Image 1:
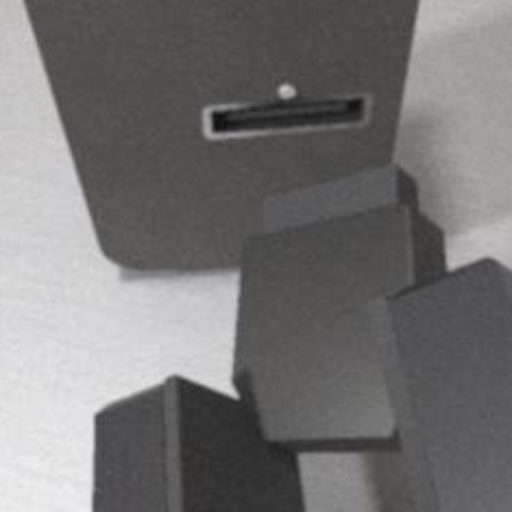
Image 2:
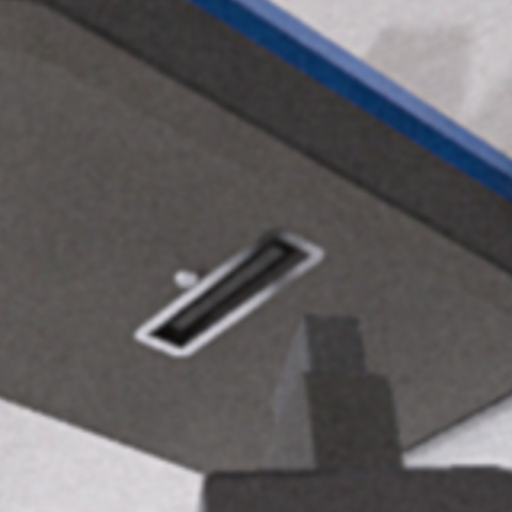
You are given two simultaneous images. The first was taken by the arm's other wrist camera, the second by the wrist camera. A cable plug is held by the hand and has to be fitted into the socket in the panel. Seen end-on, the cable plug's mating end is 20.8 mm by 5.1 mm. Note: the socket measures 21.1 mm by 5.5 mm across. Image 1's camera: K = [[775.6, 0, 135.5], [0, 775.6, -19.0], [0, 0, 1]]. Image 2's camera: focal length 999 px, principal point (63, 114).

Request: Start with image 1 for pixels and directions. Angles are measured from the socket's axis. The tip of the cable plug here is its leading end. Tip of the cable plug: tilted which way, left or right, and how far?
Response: 11° to the right

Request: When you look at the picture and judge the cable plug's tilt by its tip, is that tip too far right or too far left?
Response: The tip is too far right.

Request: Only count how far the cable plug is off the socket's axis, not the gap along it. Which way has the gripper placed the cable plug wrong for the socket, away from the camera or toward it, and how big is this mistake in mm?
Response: Away from the camera, 6.1 mm.

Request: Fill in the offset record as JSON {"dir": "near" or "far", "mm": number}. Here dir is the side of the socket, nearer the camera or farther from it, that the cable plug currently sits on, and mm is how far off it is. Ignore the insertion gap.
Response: {"dir": "far", "mm": 6.1}

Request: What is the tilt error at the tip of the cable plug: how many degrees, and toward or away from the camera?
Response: 3° toward the camera

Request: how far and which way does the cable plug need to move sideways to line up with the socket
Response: 4.5 mm left

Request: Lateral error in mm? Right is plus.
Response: 4.5 mm

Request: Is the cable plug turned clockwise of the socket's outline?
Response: No.

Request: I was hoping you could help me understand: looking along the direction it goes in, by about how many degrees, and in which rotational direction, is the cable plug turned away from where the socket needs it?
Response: 38° counterclockwise

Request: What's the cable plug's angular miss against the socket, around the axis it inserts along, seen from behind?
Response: 38 degrees counterclockwise
